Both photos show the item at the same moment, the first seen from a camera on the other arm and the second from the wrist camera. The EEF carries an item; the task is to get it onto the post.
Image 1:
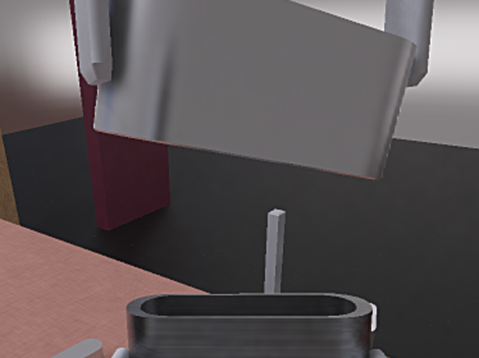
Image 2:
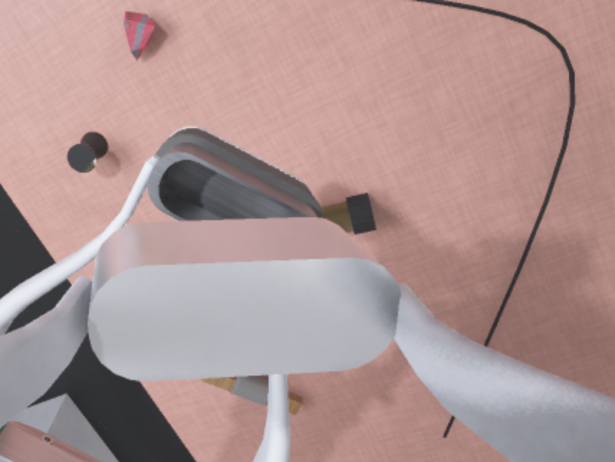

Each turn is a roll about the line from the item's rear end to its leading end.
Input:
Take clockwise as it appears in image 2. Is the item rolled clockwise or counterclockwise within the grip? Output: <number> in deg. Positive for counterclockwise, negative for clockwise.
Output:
0

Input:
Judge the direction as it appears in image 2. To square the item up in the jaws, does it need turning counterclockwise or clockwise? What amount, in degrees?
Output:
0°
